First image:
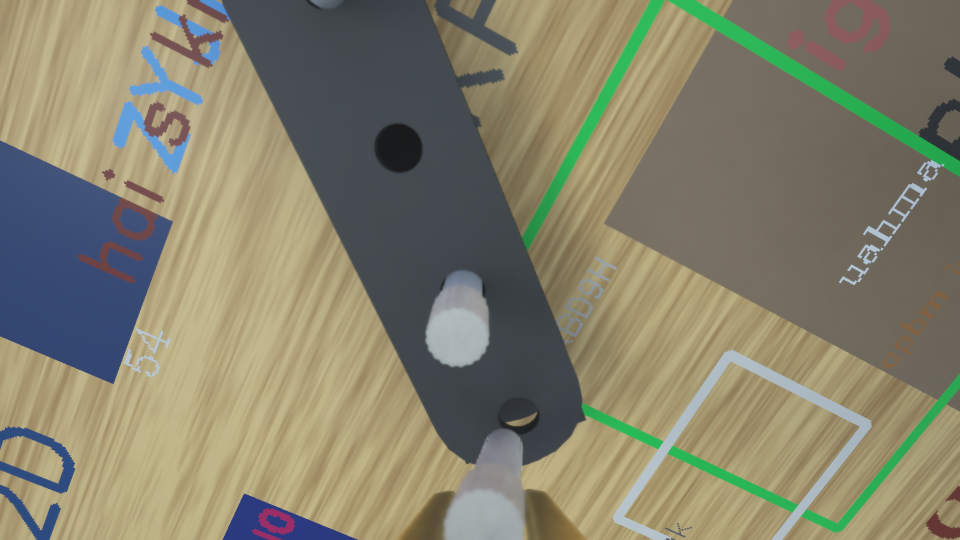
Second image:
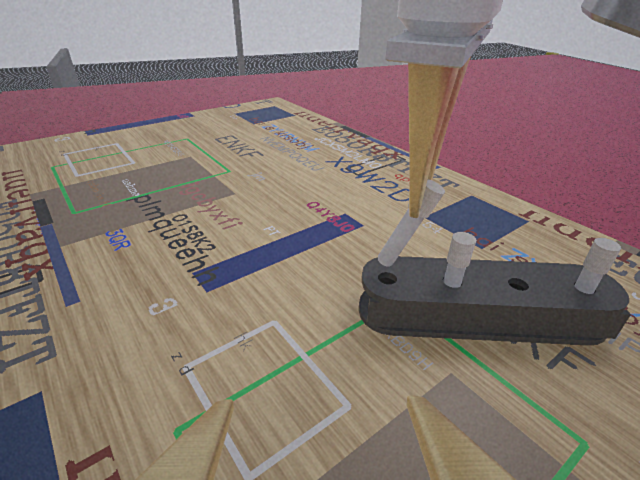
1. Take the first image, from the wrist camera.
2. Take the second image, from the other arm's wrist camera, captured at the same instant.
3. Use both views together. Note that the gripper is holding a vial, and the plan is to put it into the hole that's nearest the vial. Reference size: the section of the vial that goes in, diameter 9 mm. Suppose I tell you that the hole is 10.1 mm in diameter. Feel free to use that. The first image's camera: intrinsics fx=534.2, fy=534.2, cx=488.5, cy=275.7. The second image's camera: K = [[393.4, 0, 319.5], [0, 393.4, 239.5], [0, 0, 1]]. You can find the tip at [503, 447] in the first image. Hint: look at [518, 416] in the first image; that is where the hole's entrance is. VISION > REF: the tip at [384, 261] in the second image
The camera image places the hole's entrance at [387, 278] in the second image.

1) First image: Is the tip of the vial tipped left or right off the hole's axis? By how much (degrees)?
right, 4°

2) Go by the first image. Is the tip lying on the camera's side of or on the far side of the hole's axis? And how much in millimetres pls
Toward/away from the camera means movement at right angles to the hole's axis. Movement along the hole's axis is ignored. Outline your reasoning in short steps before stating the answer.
The first image: tip at [503, 447], hole at [518, 416]
The second image: tip at [384, 261], hole at [387, 278]
Let g be the gap along the axis, d the offset away from the first image's camera, and s the offset to the right in the first image
s ≈ -4.2 mm
In the first image it looks 6.5 mm out along the axis: 0.51 g + 0.86 d + 0.03 s = 6.5
In the second image it looks 8.7 mm out along the axis: 0.77 g + 0.07 d - 0.63 s = 8.7
Solving: g = 7.6 mm, d = 3.2 mm
=> far side, 3.2 mm

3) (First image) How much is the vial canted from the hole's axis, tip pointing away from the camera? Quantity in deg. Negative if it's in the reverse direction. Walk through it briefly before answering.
If it were straight, the vial would be seen about 33° from end-on
It's seen about 13° from end-on
Its rear end leans 33 - 13 = 20° towards the camera, so its tip points away from the camera
=> 20

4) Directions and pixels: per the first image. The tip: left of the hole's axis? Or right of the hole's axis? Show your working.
Tip at [503, 447], hole at [518, 416]
Gap along the axis ≈ 7.5 mm
Pushed straight in, it lands at [502, 429]
Its miss has a component of 17.4 px left
Scale that way ≈ 4.12 px/mm
Offset = 17.4 / 4.12 = 4.2 mm
=> left

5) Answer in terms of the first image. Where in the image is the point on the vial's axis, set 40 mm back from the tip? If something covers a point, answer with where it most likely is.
[488, 507]

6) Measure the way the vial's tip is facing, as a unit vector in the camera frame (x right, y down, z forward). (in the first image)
[0.08, 0.08, 0.99]

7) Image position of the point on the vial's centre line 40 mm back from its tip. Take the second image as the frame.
[424, 201]

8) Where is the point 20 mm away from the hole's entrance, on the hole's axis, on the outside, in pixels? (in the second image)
[392, 247]

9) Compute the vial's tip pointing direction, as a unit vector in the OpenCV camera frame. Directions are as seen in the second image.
[-0.37, 0.73, 0.58]

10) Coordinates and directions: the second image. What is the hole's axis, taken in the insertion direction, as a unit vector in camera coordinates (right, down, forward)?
[-0.02, 0.82, 0.57]

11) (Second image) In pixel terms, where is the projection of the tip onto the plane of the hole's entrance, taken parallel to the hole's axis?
[383, 272]
